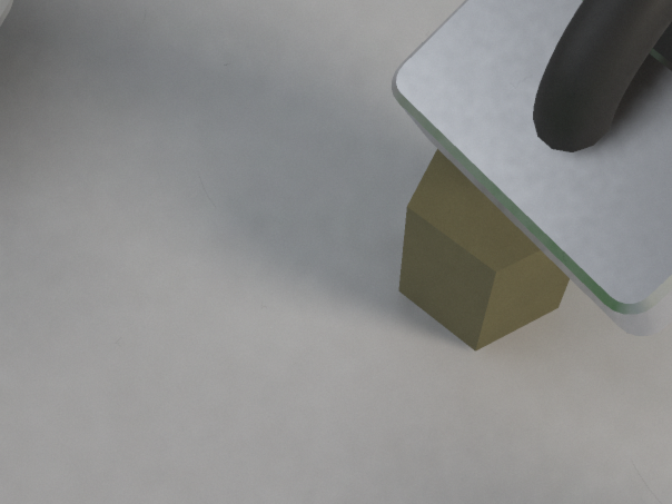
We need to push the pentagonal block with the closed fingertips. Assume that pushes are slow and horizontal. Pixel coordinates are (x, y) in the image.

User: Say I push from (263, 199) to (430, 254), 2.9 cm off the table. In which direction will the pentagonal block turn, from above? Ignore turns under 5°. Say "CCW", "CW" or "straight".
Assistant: CCW
